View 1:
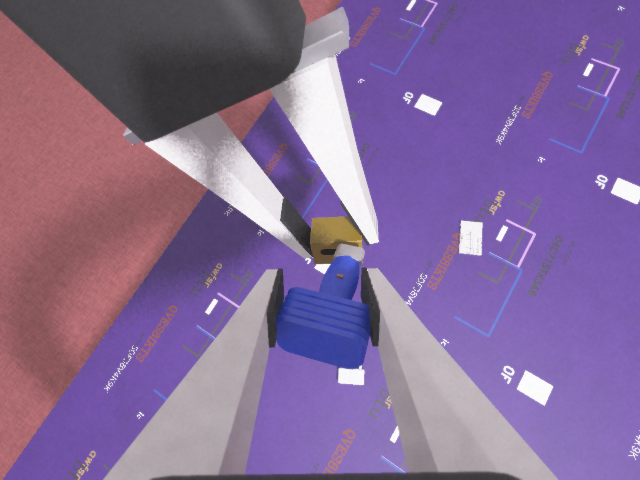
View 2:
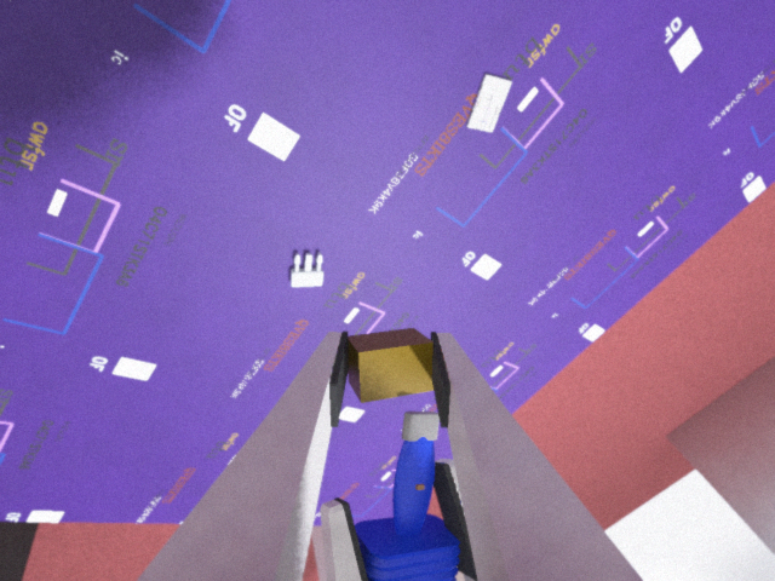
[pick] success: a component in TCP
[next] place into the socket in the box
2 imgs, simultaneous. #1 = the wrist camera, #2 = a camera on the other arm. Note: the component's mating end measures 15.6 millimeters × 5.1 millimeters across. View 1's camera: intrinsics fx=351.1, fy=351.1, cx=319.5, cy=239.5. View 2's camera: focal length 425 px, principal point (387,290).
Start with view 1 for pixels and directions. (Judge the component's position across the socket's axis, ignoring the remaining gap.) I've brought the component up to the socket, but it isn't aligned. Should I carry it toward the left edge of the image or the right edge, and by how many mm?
The left edge, 10.2 mm
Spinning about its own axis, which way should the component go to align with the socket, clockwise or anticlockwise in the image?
It should go anticlockwise.
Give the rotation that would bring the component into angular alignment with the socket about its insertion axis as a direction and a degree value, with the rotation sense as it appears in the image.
anticlockwise 7 deg
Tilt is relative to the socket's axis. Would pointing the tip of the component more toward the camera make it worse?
No
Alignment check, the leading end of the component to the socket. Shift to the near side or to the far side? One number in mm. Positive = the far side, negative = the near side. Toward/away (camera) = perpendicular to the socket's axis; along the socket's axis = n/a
+11.7
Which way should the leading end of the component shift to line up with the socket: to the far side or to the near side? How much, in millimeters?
far side, 11.7 mm
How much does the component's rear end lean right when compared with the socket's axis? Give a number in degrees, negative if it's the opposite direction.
-13
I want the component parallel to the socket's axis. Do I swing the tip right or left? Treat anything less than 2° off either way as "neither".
left
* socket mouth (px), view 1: (333,251)
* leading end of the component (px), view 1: (351,248)
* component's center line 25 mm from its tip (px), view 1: (340,280)
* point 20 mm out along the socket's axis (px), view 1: (332,279)
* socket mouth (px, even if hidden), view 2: (386,388)
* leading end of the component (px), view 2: (422,412)
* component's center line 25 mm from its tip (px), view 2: (414,476)
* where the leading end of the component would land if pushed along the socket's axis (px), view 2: (422,395)
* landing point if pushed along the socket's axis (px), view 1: (351,238)
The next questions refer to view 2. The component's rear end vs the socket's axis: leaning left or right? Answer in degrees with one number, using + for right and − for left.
-8
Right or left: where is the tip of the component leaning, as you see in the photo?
right
